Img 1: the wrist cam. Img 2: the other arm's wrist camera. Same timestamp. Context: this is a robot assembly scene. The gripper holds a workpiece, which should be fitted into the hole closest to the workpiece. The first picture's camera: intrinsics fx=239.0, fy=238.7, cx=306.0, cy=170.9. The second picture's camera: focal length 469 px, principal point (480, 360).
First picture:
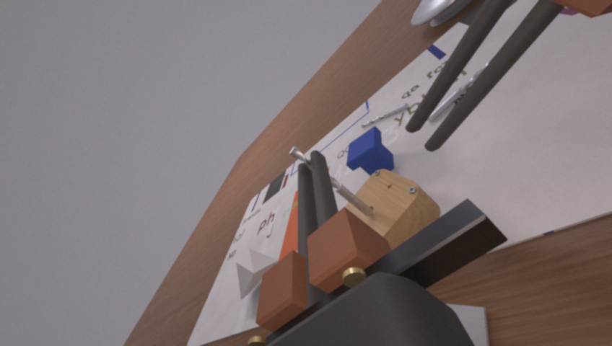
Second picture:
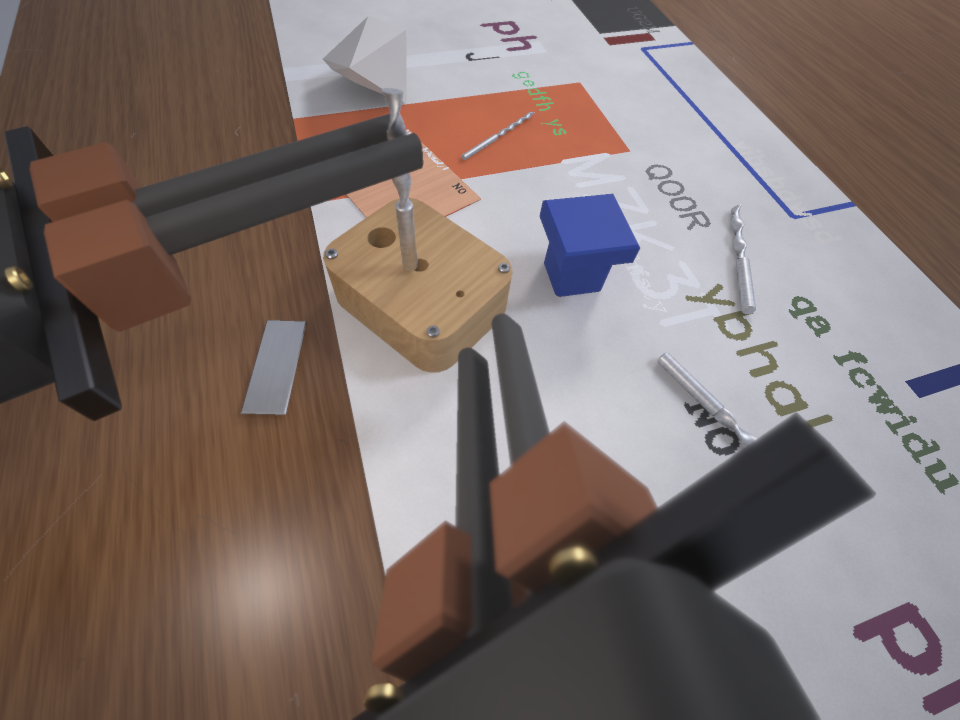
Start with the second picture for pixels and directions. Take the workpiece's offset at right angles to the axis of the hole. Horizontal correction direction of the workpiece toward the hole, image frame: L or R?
R

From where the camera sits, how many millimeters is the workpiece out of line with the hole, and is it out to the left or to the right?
3.6 mm, to the left

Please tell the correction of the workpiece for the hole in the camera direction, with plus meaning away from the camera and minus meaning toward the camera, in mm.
+1.7 mm
